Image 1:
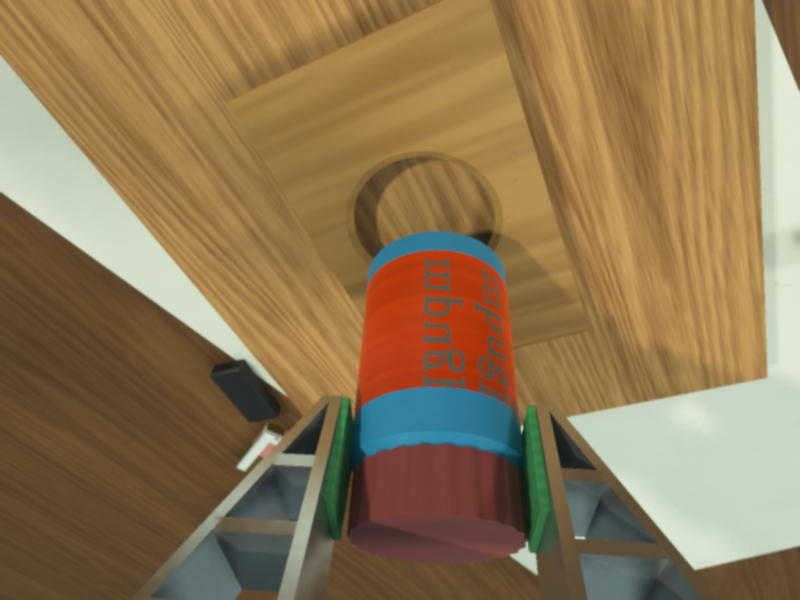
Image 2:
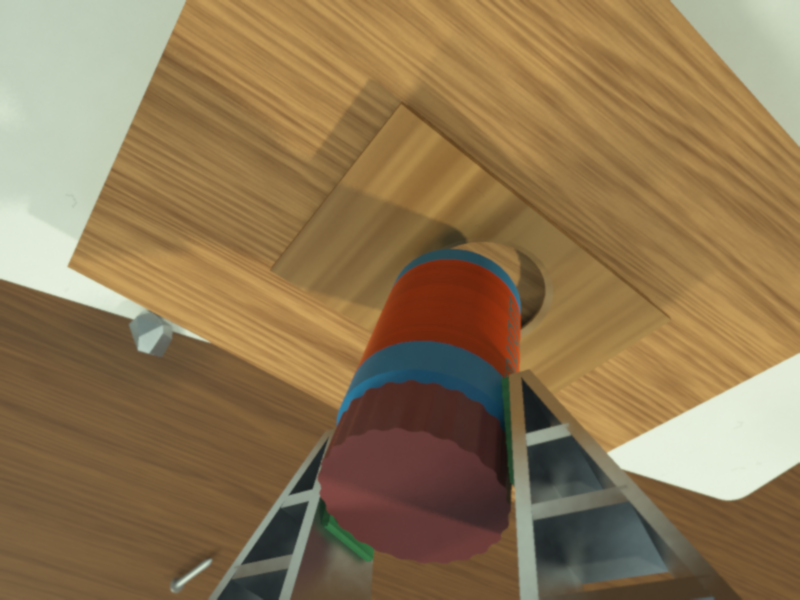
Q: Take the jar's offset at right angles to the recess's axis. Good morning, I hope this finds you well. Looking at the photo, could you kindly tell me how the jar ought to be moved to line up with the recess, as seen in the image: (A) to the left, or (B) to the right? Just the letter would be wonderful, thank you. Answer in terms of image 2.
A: B

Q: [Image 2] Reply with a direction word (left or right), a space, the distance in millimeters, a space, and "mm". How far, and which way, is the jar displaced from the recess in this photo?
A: left 7.1 mm

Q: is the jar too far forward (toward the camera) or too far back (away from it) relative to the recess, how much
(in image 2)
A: too far forward, 6.5 mm

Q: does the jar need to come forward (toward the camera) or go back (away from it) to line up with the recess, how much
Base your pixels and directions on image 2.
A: back, 6.5 mm

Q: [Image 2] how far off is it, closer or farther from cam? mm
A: closer, 6.5 mm

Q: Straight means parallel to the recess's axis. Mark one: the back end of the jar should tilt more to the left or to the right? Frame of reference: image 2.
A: right

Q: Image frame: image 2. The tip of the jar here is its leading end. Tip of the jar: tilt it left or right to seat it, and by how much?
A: Left by 6°

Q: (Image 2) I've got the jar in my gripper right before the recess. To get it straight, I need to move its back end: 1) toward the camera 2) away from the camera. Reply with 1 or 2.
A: 2
